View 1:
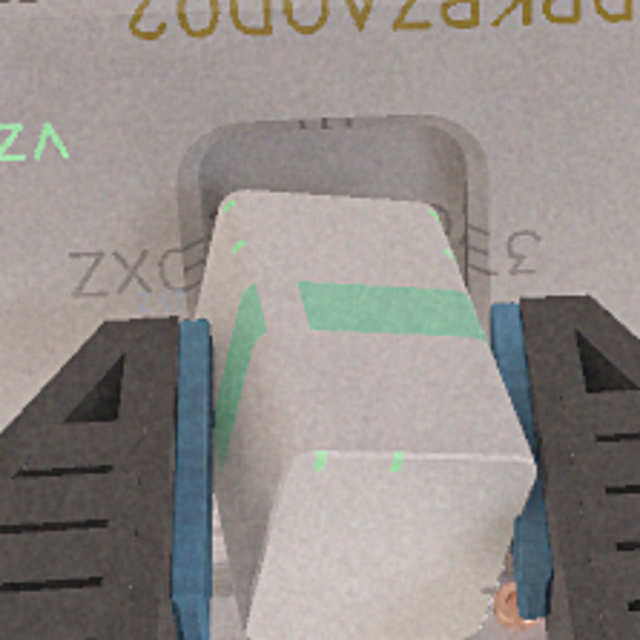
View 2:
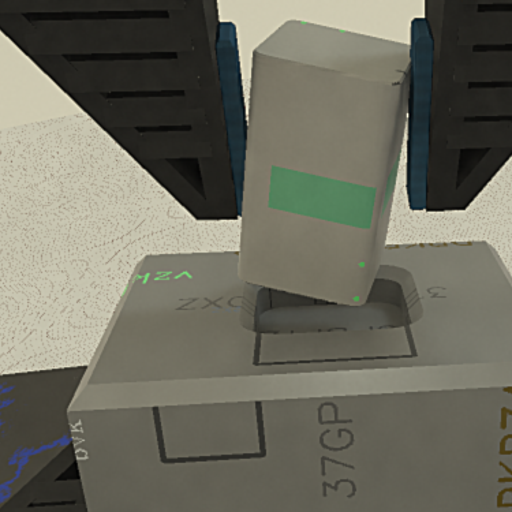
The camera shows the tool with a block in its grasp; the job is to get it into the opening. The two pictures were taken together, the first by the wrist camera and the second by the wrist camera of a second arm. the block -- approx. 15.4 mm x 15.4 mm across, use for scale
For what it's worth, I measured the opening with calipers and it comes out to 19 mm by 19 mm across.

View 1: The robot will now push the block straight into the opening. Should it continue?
No. Tilt the block's back end 9.5° to the left and 9.2° nearer to the camera, pivoting on its tip. Twist it 14.0° anticlockwise, as seen from its back end. Shift the block 1.9 mm to the right. Then push it straight in.
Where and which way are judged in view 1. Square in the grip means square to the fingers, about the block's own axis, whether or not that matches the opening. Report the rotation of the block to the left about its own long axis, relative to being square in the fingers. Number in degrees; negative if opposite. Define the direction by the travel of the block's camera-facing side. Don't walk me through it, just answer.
-14.7
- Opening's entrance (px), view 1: (337,257)
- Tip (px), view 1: (311,284)
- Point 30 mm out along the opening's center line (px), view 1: (347,502)
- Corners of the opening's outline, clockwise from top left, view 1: (193,143), (467,131), (471,362), (213,377)
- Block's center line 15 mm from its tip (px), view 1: (352,426)
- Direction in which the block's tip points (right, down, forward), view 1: [-0.27, -0.57, 0.78]
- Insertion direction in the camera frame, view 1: [-0.11, -0.44, 0.89]
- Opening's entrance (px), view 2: (330,296)
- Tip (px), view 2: (313,266)
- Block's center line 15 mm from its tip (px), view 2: (327,150)
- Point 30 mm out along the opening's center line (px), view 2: (317,40)
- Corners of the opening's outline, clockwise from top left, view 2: (257,273), (398,267), (414,322), (250,330)
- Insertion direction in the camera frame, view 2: [0.01, 0.88, 0.47]
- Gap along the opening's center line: 4.0 mm
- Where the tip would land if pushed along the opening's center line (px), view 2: (315,296)
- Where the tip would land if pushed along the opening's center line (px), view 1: (311,257)
